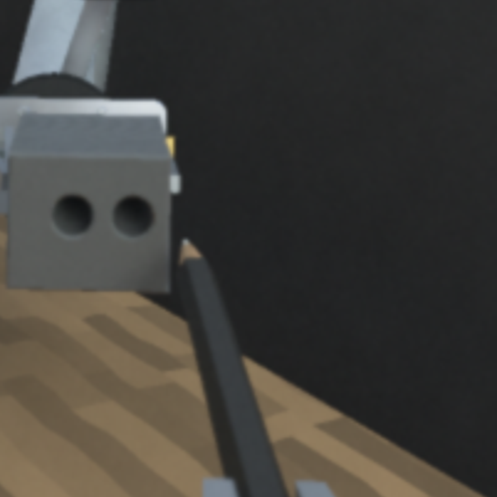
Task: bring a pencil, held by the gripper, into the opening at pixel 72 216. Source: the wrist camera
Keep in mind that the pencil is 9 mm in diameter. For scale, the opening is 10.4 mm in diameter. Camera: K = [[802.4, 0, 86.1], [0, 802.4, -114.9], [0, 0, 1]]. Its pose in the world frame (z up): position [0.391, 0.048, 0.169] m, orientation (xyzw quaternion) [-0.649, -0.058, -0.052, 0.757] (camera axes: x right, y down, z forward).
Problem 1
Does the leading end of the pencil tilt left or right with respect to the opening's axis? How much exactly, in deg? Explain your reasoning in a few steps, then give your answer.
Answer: Leading end at [185, 241]
50 mm back along its center line: [219, 361]
If it were straight, that would be at [212, 355]
The difference has a component of 6.5 px right
At about 5.31 px/mm, that's 6.5 / 5.31 = 1.2 mm
Its rear end leans asin(1.2 / 50) = 1° that way, so its leading end points left
So: 1° left

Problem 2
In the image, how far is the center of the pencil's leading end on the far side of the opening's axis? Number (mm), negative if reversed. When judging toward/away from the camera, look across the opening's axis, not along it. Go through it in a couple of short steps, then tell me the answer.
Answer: Leading end at [185, 241], opening at [72, 216]
Gap along the axis ≈ 2.2 mm
Pushed straight in, it lands at [184, 237]
Its miss has a component of 29.1 px away from the camera
Scale that way ≈ 3.96 px/mm
Offset = 29.1 / 3.96 = 7.3 mm
So: 7.3

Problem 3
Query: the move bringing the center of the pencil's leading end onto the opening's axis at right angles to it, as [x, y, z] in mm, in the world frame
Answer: [-28.8, -0.1, 0.6]

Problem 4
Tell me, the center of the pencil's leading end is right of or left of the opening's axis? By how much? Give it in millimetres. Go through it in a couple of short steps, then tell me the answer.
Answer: Leading end at [185, 241], opening at [72, 216]
Gap along the axis ≈ 2.2 mm
Pushed straight in, it lands at [184, 237]
Its miss has a component of 109.7 px right
Scale that way ≈ 3.94 px/mm
Offset = 109.7 / 3.94 = 27.8 mm
So: 27.8 mm right

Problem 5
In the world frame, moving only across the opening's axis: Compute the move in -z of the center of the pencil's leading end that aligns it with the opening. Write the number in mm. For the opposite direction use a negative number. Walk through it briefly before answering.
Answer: Move right ≈ -27.8 mm, along [0.97, -0.03, 0.23]
Move away from the camera ≈ -7.4 mm, along [0.23, 0.14, -0.96]
z: -27.8 × 0.23 + -7.4 × -0.96 = 0.7 mm
So: -0.7

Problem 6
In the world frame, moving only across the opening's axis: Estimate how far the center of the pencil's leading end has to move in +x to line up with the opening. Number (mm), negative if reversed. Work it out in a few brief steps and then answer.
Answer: Move right ≈ -27.8 mm, along [0.97, -0.03, 0.23]
Move away from the camera ≈ -7.4 mm, along [0.23, 0.14, -0.96]
x: -27.8 × 0.97 + -7.4 × 0.23 = -28.7 mm
So: -28.7

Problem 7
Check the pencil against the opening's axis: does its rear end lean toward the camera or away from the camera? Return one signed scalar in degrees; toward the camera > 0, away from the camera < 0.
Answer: -1

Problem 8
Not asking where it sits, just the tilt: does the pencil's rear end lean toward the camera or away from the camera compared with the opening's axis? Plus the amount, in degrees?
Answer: 1° away

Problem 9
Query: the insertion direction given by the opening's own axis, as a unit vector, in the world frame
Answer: [0.00, 0.99, 0.14]

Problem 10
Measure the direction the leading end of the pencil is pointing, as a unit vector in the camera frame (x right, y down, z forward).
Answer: [-0.01, -0.01, 1.00]

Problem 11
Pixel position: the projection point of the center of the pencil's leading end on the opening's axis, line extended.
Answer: [72, 220]
